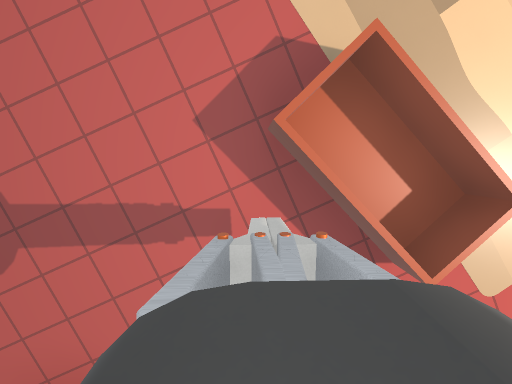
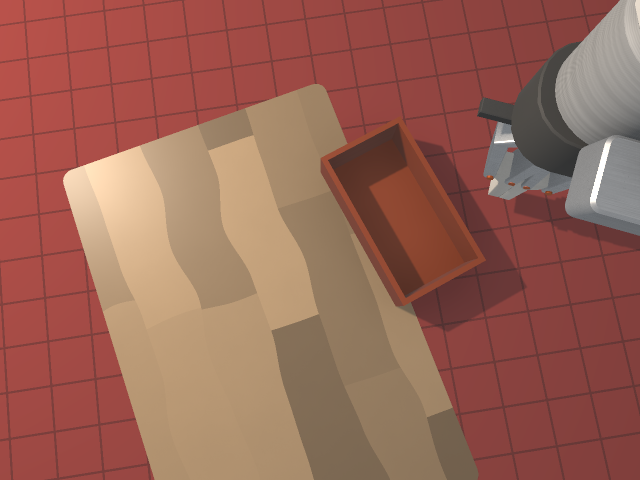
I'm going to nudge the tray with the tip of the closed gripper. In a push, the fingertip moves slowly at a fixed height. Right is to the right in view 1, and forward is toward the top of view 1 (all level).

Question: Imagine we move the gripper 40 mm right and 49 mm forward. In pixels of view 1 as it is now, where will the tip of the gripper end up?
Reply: [340, 143]

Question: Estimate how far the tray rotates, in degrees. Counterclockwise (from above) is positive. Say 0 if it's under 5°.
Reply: -22
